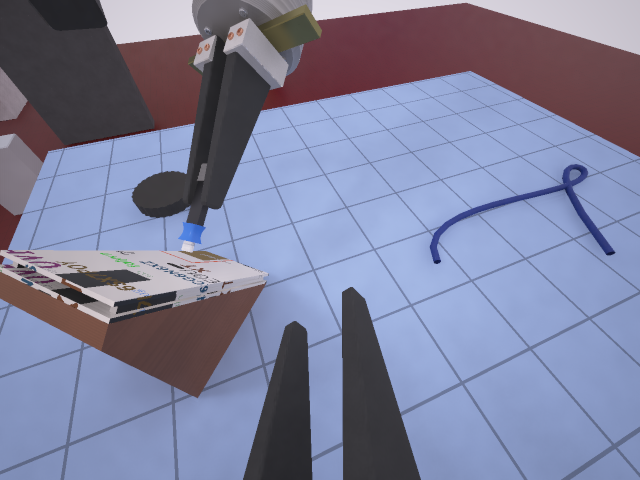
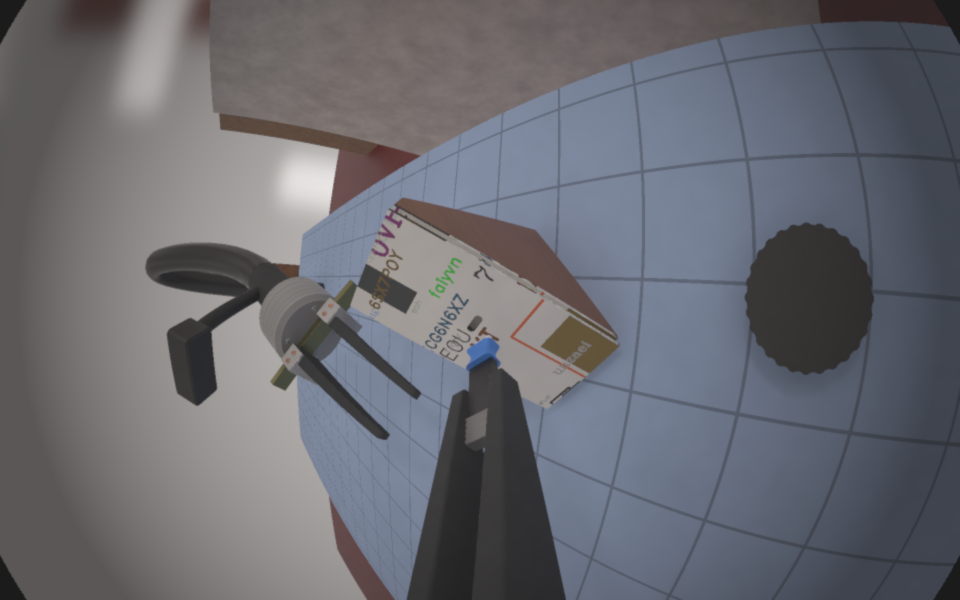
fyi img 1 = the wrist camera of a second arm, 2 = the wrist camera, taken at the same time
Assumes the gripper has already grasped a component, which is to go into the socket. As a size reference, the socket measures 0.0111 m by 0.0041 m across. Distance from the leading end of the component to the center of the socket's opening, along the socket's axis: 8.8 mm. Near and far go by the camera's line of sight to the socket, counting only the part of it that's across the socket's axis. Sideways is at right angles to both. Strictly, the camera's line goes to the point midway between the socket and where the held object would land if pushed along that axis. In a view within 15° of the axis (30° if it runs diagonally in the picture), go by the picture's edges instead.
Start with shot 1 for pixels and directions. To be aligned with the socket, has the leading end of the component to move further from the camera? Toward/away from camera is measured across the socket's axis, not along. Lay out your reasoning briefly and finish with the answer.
Shot 1: tip at (186, 251), socket at (175, 265)
Shot 2: tip at (482, 341), socket at (474, 323)
Let g be the gap along the axis, d the offset away from shot 1's camera, and s the offset to the right in shot 1
s ≈ 3.6 mm
In shot 1 it looks 9.7 mm out along the axis: 0.97 g + 0.24 d = 9.7
In shot 2 it looks 5.9 mm across the axis (right is positive): 0.92 d + 0.39 s = 5.9
Solving: g = 8.8 mm, d = 4.9 mm
=> no

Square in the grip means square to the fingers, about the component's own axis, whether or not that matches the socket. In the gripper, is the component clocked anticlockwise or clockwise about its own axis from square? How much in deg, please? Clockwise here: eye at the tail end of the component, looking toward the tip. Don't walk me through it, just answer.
0 degrees

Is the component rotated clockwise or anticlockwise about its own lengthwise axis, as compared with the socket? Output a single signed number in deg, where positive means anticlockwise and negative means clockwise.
-20

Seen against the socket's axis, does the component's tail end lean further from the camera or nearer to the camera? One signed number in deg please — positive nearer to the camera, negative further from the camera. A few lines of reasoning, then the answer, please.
If it were straight, the component would be seen about 79° from end-on
It's seen about 88° from end-on
Its tail end leans 88 - 79 = 9° further from the camera, so its tip points nearer to the camera
=> -9

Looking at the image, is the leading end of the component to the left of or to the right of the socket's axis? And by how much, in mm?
right, 3.6 mm

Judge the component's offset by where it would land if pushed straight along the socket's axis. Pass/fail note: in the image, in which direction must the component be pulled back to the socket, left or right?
Left

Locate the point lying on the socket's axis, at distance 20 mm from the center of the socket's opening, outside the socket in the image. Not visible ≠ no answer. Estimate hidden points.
(185, 232)

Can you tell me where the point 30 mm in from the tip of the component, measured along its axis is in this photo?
(200, 203)

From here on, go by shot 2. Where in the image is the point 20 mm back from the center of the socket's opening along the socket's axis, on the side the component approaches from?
(466, 351)

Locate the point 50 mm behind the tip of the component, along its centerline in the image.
(483, 429)

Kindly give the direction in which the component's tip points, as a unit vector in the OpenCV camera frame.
[0.00, -0.54, 0.84]

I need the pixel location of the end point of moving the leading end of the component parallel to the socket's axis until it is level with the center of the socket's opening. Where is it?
(485, 329)

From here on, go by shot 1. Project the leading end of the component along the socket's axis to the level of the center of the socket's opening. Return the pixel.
(182, 265)

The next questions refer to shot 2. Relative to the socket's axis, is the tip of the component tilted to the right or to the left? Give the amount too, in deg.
left, 9 degrees
